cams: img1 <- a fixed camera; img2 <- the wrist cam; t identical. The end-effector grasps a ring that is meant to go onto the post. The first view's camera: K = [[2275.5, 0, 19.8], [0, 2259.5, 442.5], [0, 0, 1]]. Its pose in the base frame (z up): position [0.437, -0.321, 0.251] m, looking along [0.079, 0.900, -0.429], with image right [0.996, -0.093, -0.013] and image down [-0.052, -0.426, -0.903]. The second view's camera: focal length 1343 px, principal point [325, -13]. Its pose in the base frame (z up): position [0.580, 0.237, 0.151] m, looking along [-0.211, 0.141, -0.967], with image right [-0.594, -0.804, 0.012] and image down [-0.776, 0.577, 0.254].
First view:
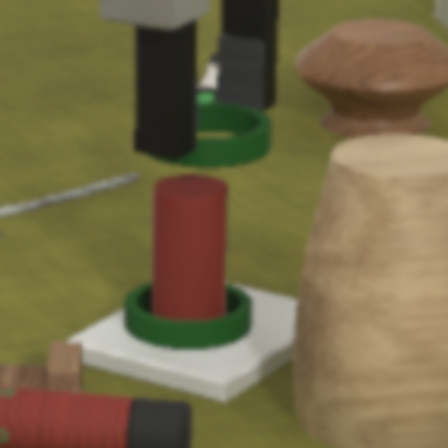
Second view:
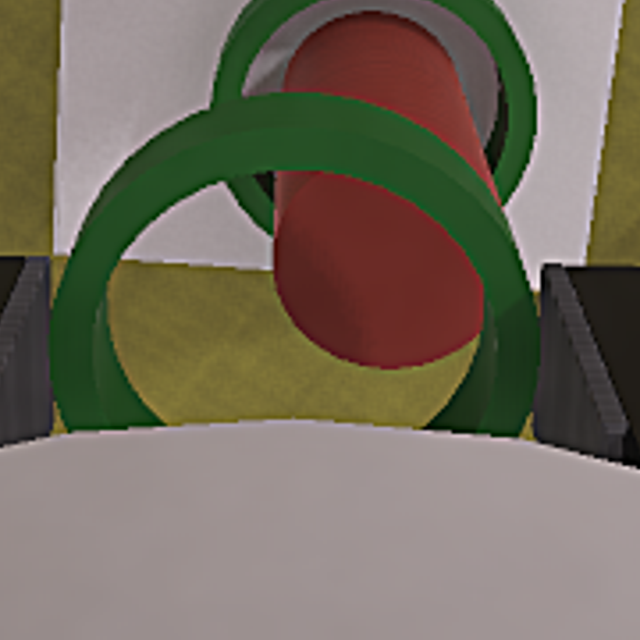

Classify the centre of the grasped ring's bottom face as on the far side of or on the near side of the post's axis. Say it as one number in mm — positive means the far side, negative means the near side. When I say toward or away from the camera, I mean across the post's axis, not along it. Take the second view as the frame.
-1
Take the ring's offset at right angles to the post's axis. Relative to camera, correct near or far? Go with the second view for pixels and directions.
Far
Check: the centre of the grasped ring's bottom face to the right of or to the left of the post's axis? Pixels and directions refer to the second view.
Left
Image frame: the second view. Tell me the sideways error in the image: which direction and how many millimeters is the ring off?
Left, 8 mm
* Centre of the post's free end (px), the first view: [190, 185]
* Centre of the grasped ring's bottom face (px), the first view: [205, 148]
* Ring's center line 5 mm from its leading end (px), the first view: [206, 130]
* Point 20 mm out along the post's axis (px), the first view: [192, 115]
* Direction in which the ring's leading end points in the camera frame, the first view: [0.01, 0.90, 0.43]
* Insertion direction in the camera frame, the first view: [0.01, 0.90, 0.43]
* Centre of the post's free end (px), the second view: [392, 261]
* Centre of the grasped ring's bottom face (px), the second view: [296, 307]
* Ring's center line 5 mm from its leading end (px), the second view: [295, 340]
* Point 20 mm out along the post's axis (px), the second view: [410, 390]
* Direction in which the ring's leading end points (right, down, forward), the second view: [-0.01, -0.25, 0.97]
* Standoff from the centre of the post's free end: 9 mm
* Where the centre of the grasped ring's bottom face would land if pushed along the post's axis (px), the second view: [296, 258]
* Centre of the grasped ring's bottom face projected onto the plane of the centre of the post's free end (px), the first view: [205, 177]
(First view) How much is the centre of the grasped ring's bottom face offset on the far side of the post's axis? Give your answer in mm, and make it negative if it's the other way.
7
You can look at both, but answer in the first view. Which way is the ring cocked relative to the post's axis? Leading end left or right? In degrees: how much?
0°
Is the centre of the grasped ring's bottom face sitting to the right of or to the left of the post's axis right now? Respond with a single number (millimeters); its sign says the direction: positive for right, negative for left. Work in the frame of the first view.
4
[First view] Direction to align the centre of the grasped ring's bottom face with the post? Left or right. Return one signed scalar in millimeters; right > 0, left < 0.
-4
